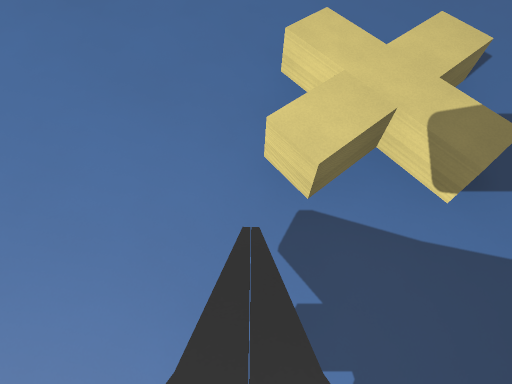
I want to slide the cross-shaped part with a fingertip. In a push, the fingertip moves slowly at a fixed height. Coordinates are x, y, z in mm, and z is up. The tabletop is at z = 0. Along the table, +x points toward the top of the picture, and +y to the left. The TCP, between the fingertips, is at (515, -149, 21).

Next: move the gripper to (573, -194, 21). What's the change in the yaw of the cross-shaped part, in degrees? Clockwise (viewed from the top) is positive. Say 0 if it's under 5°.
0
